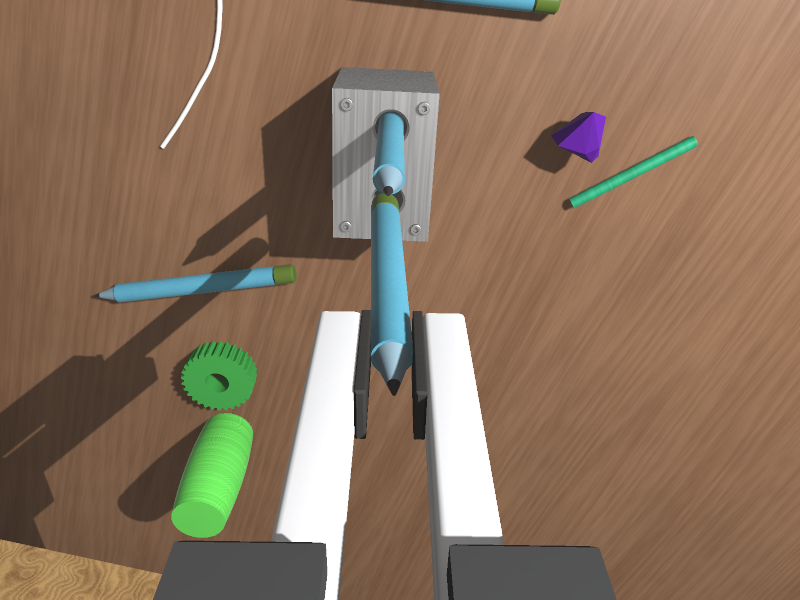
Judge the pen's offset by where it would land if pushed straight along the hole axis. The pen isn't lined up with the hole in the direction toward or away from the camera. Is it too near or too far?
Too near
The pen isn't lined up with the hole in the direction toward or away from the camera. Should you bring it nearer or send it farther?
Farther
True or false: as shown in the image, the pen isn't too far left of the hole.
False
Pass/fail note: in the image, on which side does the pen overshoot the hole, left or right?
Left
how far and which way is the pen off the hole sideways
1 mm left
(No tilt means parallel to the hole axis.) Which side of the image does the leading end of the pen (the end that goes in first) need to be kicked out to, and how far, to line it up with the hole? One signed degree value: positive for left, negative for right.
-2°
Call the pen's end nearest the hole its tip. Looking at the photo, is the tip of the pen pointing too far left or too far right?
It's pointing too far left.
